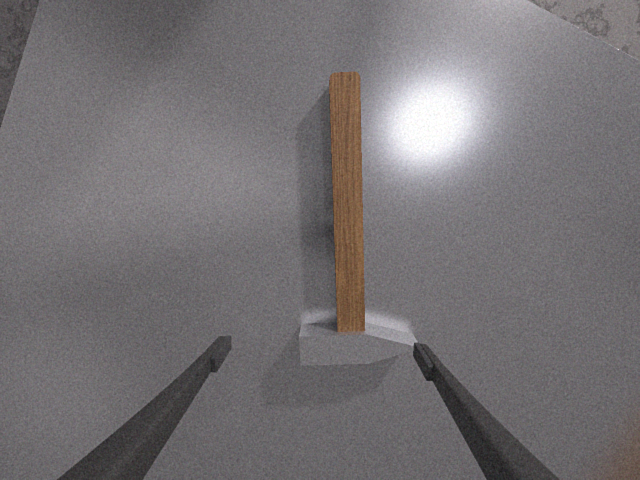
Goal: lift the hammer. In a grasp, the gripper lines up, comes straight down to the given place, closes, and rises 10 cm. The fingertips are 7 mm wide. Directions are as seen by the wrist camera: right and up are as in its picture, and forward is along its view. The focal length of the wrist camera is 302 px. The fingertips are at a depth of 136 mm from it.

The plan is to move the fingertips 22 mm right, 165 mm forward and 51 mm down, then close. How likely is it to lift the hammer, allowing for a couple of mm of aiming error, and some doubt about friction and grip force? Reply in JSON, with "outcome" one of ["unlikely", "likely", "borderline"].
{"outcome": "unlikely"}

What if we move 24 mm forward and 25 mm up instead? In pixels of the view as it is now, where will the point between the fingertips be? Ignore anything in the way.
(322, 282)
